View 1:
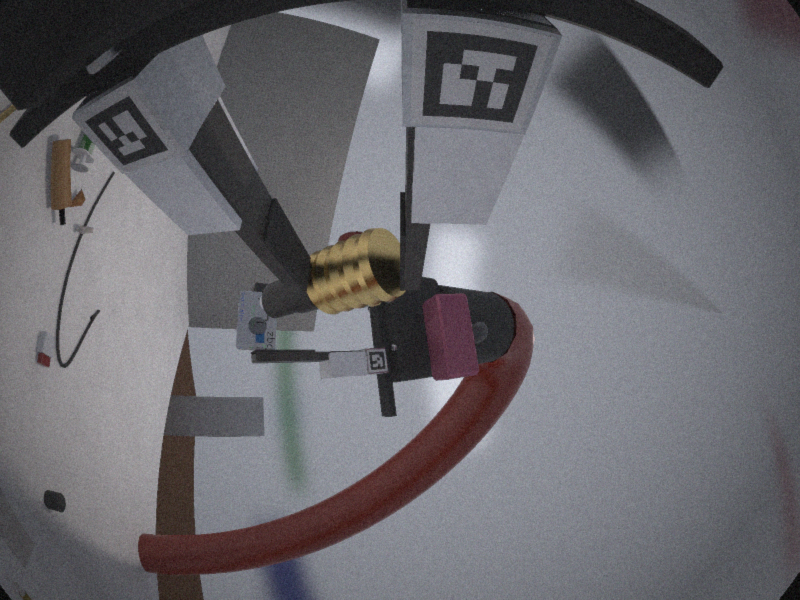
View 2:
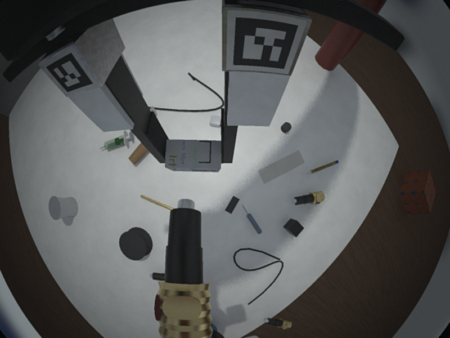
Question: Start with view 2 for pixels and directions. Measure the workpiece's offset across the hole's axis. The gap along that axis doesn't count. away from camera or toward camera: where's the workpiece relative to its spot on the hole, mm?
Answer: toward camera, 4 mm
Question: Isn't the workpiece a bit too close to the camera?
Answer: Yes
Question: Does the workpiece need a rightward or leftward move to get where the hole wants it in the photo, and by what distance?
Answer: Rightward, 8 mm
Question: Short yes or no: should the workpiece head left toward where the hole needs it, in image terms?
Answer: No
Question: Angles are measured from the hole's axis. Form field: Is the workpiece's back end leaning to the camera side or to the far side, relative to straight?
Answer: The back end leans 30° to the camera side.
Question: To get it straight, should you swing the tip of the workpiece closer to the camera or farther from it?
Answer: closer
